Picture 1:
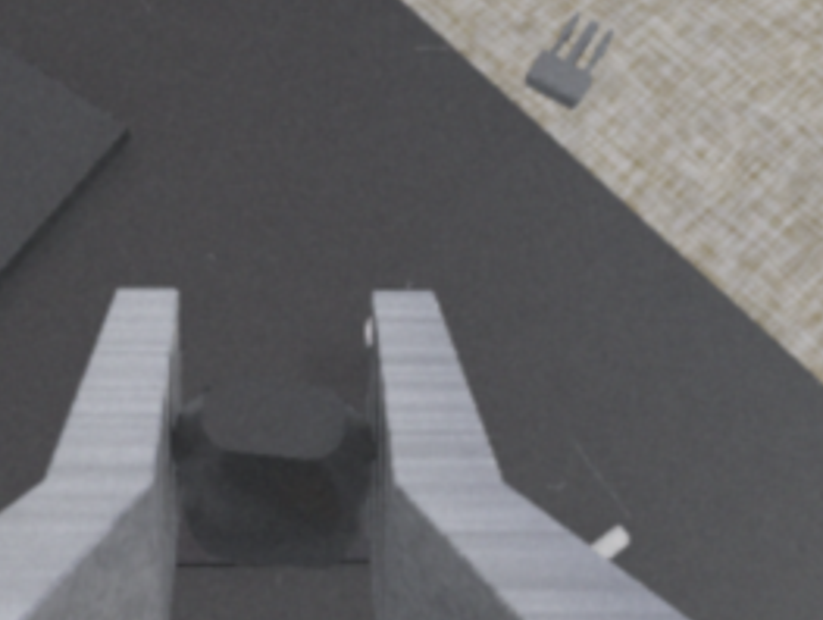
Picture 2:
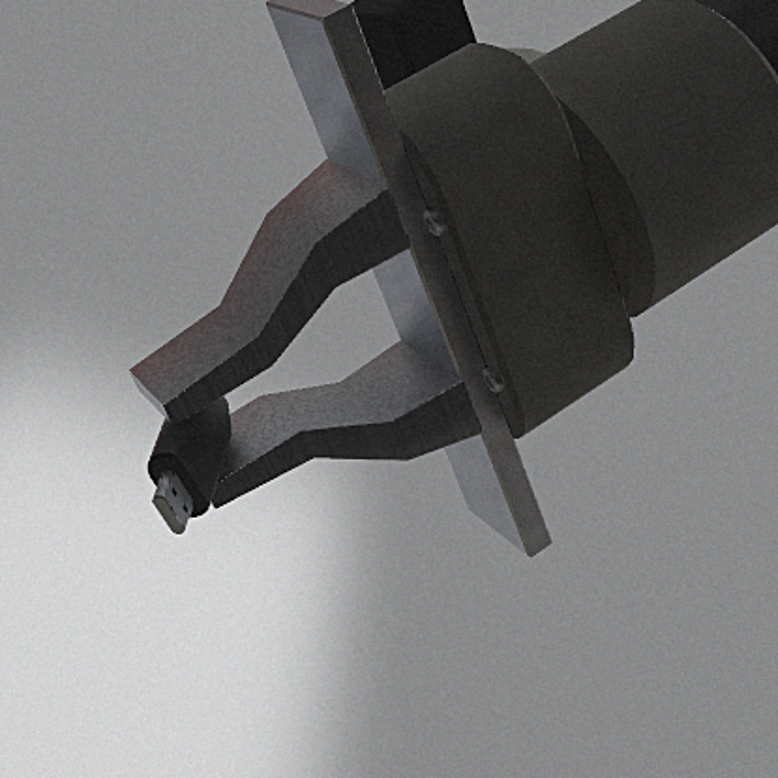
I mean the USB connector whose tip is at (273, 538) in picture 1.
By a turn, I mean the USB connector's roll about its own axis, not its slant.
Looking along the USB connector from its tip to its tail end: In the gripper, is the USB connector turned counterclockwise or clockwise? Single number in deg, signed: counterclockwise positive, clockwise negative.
5.8

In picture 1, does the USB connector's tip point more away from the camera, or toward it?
Away

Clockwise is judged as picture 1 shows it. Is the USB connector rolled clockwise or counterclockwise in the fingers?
Clockwise

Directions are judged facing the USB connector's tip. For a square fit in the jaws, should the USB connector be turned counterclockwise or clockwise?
Clockwise

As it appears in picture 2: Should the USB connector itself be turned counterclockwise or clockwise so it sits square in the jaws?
Clockwise
